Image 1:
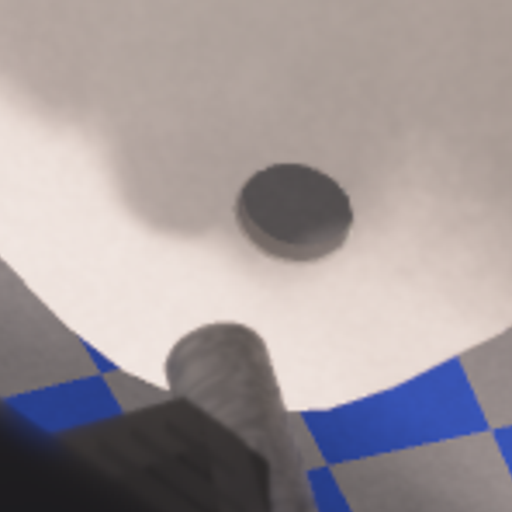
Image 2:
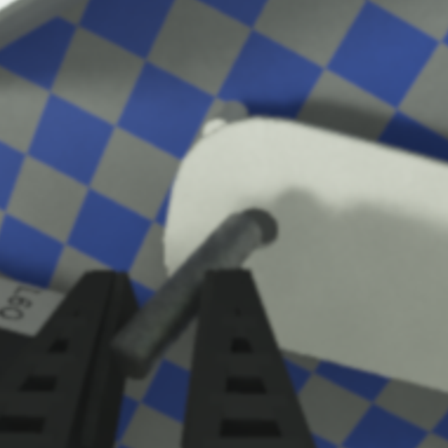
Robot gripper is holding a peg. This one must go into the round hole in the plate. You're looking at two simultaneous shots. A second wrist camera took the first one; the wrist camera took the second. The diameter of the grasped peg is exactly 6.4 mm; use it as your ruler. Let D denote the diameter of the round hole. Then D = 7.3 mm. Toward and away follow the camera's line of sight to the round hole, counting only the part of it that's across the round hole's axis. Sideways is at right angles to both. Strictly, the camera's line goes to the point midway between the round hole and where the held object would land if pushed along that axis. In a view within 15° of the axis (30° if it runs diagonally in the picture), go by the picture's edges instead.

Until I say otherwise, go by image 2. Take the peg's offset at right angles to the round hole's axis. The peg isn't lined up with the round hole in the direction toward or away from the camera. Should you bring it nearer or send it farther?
Farther
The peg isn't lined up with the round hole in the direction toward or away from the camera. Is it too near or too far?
Too near
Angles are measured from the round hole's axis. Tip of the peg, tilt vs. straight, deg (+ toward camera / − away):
18°
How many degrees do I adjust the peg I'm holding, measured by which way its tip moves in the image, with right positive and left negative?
-13°
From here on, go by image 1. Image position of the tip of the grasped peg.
(216, 362)
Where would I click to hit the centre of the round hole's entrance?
(294, 215)
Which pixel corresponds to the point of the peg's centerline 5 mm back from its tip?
(232, 419)
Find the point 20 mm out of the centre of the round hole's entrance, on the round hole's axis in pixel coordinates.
(240, 426)
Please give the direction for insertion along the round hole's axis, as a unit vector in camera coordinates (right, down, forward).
[0.17, -0.72, 0.68]
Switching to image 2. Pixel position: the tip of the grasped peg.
(243, 230)
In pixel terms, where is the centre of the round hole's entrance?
(255, 229)
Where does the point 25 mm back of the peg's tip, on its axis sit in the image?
(146, 338)
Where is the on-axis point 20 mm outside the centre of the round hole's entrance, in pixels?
(228, 290)
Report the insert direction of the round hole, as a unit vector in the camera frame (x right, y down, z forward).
[0.08, -0.55, 0.83]
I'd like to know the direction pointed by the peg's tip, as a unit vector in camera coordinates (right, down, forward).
[0.40, -0.64, 0.66]
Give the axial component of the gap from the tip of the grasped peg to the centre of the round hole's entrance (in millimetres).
11 mm
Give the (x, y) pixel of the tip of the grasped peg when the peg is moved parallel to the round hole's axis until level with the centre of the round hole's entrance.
(256, 202)
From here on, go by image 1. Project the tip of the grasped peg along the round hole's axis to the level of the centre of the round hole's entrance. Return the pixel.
(245, 256)
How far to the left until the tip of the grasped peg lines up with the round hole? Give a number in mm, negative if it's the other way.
-2
